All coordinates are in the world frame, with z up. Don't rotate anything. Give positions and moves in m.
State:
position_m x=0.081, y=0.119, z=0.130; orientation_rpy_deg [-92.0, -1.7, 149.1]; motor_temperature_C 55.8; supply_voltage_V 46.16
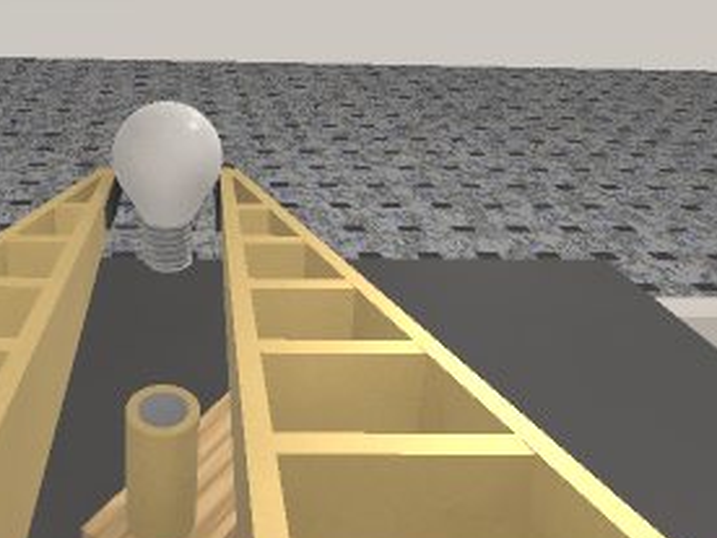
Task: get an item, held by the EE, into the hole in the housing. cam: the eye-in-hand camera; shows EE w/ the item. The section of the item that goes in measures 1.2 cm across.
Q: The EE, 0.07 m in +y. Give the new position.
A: x=0.081, y=0.189, z=0.130
